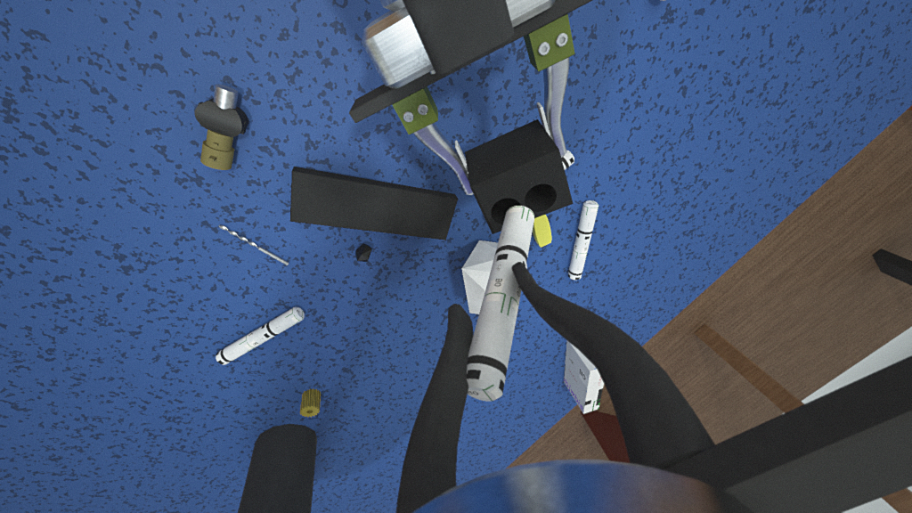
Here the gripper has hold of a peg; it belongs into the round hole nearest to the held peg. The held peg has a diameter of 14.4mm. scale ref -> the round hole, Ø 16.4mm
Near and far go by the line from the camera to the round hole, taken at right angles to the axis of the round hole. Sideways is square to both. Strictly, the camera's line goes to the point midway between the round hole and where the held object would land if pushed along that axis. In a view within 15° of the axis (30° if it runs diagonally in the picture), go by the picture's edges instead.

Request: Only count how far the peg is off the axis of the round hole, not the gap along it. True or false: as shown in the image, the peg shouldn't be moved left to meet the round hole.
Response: False
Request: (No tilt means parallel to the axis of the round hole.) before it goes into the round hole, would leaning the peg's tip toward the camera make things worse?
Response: yes
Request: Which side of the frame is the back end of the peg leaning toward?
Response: Left
